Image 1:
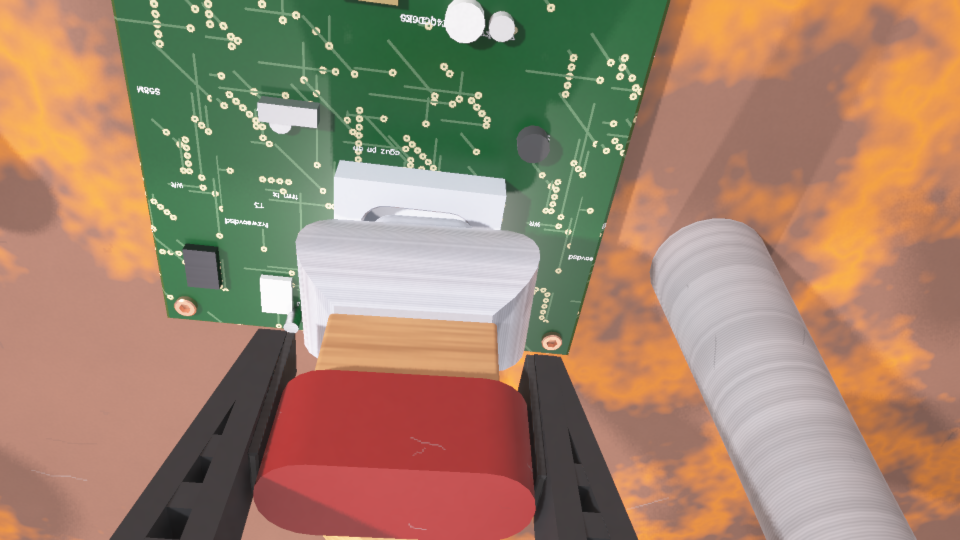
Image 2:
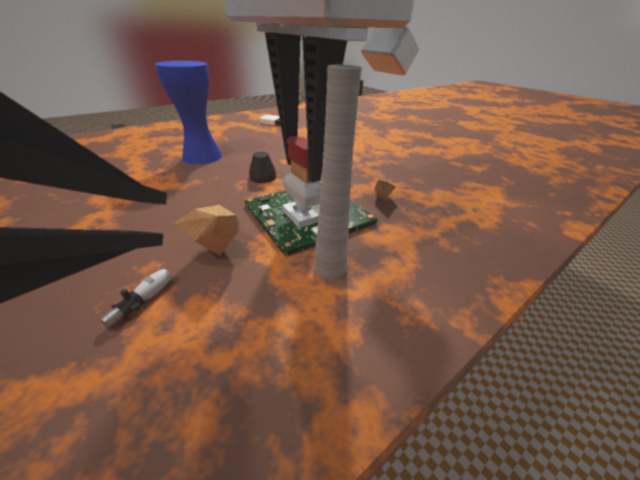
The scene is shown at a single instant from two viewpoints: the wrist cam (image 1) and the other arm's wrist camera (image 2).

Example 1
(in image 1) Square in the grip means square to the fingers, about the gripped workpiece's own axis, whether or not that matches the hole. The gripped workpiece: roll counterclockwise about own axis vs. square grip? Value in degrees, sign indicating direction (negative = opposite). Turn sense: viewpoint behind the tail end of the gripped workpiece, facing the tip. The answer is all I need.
2.7
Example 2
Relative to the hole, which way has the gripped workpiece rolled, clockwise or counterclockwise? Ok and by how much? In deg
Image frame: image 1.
Counterclockwise, 2.7°
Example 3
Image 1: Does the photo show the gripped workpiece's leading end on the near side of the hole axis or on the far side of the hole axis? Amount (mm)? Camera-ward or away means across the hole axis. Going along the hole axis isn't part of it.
Near side, 2 mm
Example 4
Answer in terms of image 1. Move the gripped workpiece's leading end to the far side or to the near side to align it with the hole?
Far side
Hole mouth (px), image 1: [416, 232]
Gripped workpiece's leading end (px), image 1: [423, 235]
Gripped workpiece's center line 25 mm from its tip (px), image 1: [415, 317]
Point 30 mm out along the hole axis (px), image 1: [405, 328]
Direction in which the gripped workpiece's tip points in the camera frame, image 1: [0.00, -0.59, 0.80]
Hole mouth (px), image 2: [300, 210]
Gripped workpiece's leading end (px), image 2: [303, 206]
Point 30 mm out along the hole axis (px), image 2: [300, 181]
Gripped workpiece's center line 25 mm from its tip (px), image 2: [303, 182]
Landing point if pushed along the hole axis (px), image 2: [303, 210]
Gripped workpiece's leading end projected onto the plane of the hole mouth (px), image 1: [424, 223]
